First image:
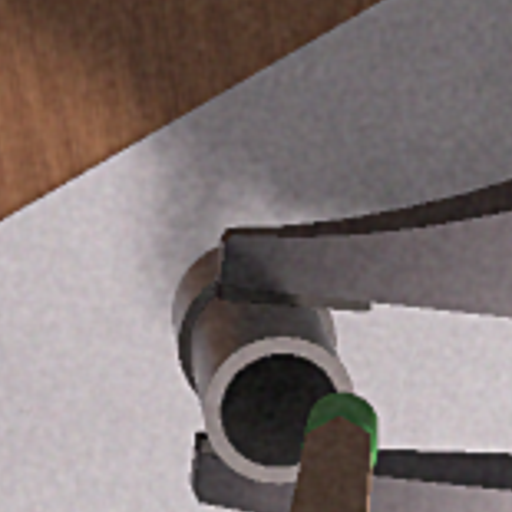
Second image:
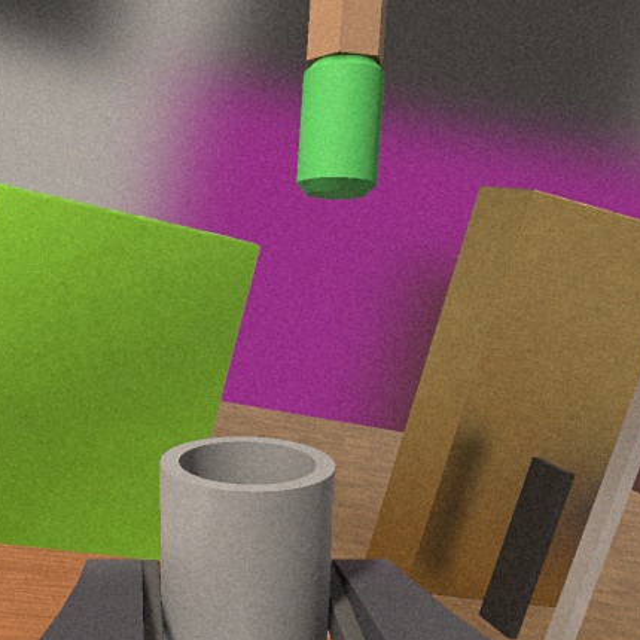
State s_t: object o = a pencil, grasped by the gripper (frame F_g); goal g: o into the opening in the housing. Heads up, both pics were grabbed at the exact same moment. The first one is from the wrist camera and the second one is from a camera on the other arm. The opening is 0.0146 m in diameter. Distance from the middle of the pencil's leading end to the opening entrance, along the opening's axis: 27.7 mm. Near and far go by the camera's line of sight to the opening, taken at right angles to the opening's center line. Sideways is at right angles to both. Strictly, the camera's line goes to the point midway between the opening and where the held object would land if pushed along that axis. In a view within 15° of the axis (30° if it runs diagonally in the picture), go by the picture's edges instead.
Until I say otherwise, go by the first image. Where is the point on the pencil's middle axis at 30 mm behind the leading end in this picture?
[332, 498]
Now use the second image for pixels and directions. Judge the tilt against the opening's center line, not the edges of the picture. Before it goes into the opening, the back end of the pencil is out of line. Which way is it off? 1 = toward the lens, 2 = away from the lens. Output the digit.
2
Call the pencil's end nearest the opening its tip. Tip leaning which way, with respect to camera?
Toward the camera.
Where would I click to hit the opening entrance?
[246, 461]
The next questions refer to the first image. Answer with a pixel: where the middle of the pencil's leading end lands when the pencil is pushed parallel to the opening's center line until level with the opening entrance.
[312, 353]
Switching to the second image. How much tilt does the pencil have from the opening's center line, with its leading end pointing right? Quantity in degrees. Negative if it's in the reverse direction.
-2
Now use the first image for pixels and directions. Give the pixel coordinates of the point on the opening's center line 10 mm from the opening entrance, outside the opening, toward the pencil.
[289, 437]
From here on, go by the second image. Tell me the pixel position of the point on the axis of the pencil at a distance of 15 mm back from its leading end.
[346, 33]
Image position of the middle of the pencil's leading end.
[335, 194]
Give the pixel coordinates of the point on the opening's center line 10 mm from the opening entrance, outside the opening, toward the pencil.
[248, 369]
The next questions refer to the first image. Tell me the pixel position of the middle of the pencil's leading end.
[343, 424]
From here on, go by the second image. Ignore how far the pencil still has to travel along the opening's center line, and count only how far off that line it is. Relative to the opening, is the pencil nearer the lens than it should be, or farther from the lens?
Nearer
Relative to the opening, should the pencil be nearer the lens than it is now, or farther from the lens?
Farther
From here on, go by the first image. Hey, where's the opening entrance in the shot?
[280, 411]
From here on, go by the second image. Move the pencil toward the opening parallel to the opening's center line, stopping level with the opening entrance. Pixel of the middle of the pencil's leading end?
[323, 469]
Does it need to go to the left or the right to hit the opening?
left
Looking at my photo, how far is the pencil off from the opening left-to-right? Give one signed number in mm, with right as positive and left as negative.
+8.0 mm
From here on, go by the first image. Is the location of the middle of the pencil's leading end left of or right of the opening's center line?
right
